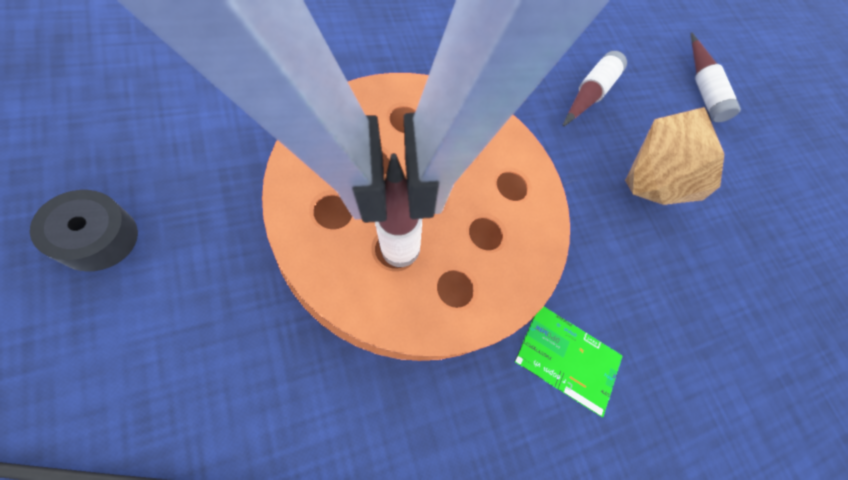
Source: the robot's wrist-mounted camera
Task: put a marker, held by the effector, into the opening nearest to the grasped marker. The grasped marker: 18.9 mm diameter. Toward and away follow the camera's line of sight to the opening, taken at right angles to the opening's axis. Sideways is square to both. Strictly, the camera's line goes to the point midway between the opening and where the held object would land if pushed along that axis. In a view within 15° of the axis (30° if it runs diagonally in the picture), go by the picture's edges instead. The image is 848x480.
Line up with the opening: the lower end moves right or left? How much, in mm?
3 mm left

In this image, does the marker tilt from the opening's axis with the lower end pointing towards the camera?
no

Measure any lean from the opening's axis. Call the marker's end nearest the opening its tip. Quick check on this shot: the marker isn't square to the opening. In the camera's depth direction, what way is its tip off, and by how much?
Away from the camera, 7°

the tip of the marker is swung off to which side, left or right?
right

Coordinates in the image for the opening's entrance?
(394,249)

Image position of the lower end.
(400,249)

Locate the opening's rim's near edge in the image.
(387,265)

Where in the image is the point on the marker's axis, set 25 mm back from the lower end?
(399,231)

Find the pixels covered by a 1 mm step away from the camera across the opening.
1.9

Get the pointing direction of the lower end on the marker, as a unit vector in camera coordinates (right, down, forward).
[-0.03, 0.32, 0.95]

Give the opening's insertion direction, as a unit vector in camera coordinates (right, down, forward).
[-0.21, 0.36, 0.91]

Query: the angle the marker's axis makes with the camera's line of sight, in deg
17

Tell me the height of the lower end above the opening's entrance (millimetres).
2

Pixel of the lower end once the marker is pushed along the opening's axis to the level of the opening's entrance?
(400,250)

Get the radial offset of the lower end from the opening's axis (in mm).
3
